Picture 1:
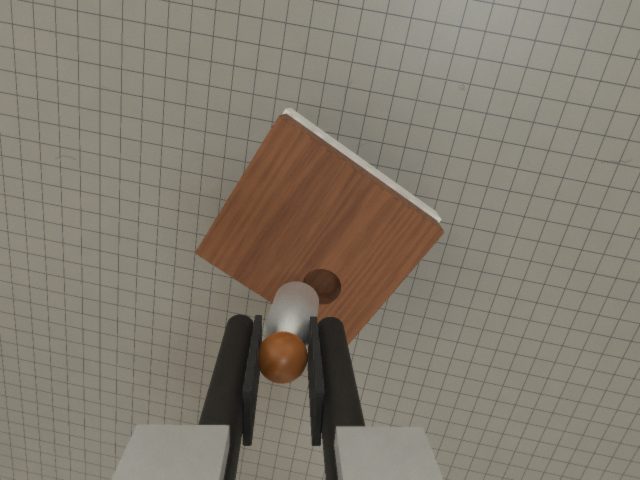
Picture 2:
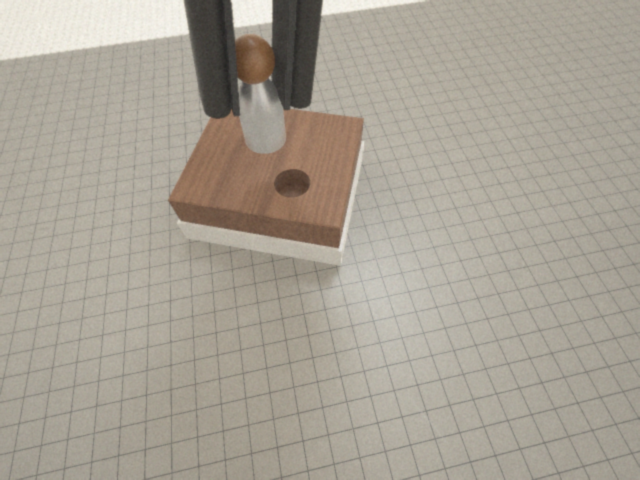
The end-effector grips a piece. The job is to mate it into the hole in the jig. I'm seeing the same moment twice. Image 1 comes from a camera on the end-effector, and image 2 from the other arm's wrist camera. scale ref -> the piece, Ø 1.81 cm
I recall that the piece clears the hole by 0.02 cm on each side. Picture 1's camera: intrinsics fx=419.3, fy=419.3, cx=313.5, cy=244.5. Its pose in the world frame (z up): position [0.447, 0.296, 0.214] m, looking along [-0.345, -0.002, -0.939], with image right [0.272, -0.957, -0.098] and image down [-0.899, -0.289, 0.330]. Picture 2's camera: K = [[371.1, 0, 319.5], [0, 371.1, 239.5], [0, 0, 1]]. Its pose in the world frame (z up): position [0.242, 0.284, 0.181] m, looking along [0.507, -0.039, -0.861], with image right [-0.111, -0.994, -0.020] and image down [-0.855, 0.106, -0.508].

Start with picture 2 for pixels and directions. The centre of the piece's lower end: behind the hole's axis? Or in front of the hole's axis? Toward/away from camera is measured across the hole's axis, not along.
behind
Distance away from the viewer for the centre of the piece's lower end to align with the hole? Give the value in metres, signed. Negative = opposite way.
-0.0043
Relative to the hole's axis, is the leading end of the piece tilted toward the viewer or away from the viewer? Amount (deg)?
away, 1 deg
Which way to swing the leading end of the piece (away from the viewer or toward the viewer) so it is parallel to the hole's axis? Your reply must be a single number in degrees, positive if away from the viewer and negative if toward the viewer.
-1
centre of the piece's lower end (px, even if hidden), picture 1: [297, 301]
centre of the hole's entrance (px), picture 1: [321, 287]
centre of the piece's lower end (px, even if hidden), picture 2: [265, 139]
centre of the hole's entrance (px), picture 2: [292, 182]
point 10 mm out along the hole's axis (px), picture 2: [290, 169]
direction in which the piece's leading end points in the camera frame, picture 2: [0.00, 0.50, 0.86]
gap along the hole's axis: 0.0272 m
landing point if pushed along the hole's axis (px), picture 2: [273, 179]
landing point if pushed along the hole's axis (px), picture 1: [304, 274]
